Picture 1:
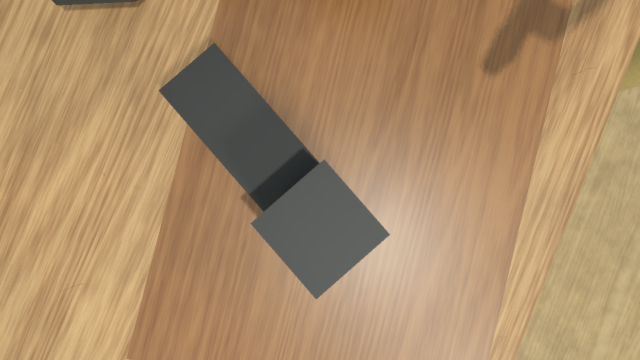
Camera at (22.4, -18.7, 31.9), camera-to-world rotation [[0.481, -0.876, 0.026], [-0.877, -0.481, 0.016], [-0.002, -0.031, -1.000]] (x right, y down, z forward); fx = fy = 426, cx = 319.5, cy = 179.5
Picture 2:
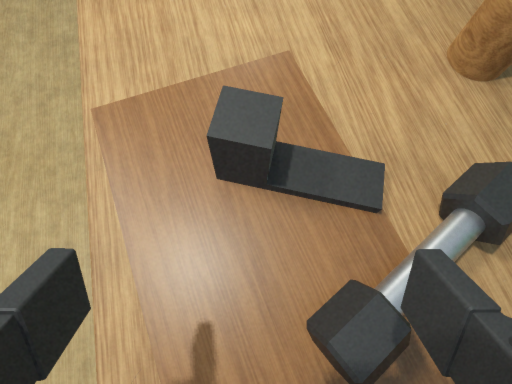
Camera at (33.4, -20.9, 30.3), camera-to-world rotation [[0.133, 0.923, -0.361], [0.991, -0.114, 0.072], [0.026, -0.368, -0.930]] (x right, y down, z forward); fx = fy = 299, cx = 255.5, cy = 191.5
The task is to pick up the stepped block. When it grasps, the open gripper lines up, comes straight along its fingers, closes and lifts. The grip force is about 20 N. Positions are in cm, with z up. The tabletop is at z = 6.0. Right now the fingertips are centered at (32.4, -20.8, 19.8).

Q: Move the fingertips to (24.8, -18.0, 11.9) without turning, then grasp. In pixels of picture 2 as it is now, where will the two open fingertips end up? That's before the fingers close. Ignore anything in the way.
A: (193, 169) and (353, 170)

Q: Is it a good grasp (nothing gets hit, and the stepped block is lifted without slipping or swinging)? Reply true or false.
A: false

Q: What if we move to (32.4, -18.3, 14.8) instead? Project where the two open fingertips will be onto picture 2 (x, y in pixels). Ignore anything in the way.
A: (186, 282) and (404, 282)

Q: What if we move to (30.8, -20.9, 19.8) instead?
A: (83, 234) and (389, 235)

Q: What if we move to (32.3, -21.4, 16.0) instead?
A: (112, 288) and (353, 287)

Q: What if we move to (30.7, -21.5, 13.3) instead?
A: (133, 261) and (328, 261)

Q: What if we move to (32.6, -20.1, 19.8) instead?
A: (106, 284) and (428, 283)

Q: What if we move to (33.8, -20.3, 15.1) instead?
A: (143, 318) and (375, 318)
